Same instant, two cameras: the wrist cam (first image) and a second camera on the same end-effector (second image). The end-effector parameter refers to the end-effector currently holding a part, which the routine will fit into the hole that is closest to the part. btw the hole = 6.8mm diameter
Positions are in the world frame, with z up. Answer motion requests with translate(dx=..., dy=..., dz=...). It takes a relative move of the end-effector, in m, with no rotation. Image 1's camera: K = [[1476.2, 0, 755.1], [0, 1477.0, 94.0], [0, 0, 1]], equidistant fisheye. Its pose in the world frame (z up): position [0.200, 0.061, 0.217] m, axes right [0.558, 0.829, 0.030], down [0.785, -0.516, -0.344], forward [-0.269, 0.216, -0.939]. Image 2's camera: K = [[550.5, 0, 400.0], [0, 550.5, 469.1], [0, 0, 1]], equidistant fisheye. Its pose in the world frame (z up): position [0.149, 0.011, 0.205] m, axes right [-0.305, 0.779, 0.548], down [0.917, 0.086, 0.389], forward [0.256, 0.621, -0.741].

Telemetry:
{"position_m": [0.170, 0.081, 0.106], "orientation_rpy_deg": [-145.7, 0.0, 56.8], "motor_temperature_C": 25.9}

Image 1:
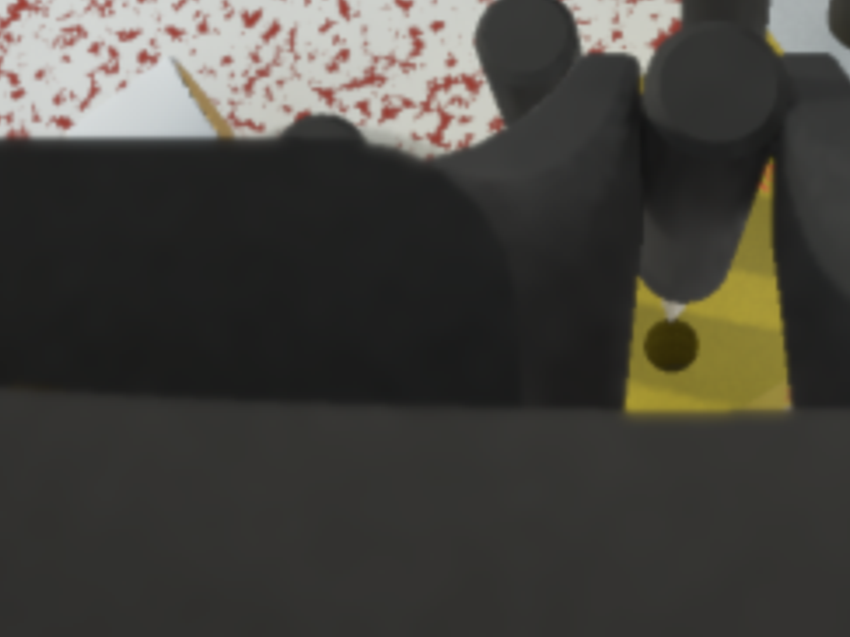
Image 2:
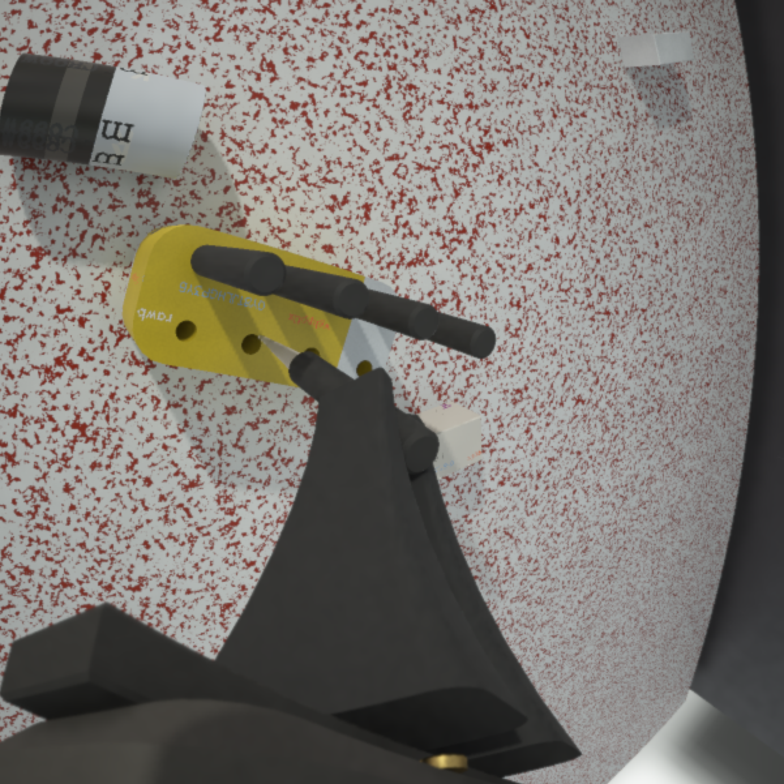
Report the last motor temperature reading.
25.9 C
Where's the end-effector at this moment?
[0.170, 0.081, 0.106]
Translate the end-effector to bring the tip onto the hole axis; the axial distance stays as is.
translate(dx=0.003, dy=-0.002, dz=0.000)
